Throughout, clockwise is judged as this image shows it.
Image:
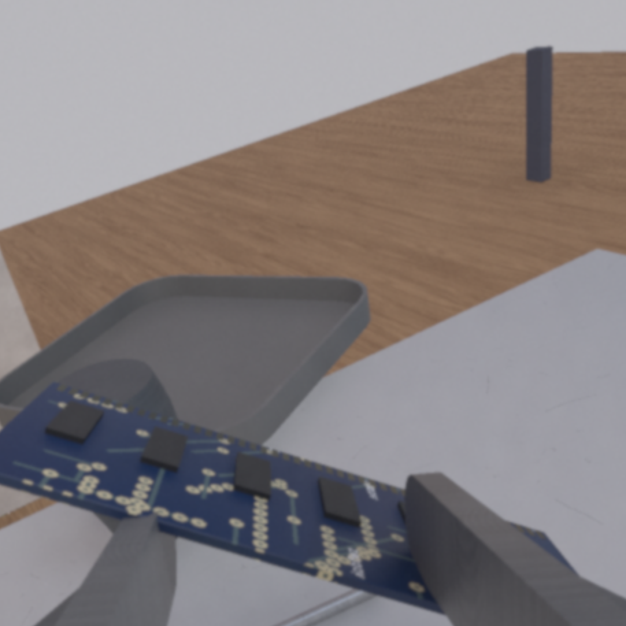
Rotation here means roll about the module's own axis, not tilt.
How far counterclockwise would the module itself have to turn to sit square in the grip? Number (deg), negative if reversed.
22
